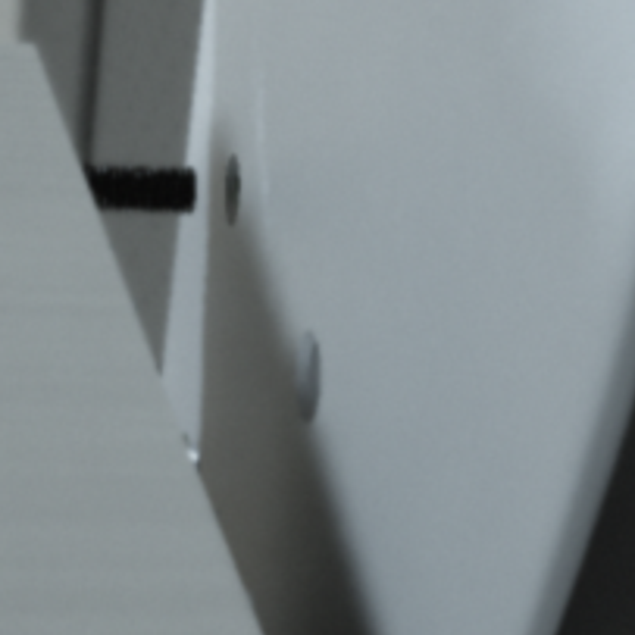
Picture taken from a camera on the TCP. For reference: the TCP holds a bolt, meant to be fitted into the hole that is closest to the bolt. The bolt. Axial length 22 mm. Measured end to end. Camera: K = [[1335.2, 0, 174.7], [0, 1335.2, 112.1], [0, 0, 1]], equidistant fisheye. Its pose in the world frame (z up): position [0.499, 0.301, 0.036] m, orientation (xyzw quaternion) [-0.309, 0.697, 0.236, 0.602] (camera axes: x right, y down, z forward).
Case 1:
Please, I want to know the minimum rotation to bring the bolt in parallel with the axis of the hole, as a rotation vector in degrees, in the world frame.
[1, 0, 0]

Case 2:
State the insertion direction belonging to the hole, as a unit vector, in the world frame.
[0.00, 0.00, -1.00]

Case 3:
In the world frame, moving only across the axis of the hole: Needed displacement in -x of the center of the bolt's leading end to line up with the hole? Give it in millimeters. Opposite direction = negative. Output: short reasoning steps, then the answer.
Move down in the image ≈ -0.2 mm, along [-0.75, 0.66, 0.00]
Move away from the camera ≈ -0.7 mm, along [0.66, 0.75, 0.00]
x: -0.2 × -0.75 + -0.7 × 0.66 = -0.3 mm
Final answer: 0.3

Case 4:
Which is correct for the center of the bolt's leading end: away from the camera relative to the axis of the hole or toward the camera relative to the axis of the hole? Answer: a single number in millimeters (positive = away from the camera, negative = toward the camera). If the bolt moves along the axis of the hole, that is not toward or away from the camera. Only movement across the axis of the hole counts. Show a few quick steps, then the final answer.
Tip at (193, 190), hole at (232, 189)
Gap along the axis ≈ 3.0 mm
Pushed straight in, it lands at (230, 192)
Its miss has a component of 1.9 px away from the camera
Scale that way ≈ 2.63 px/mm
Offset = 1.9 / 2.63 = 0.7 mm
Final answer: 0.7
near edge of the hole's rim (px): (238, 190)
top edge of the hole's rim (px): (233, 161)
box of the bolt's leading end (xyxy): [188, 165, 197, 216]
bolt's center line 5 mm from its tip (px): (129, 188)
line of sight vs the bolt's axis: 80°
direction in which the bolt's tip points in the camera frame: [0.99, 0.04, 0.15]
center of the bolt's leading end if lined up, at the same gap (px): (194, 188)
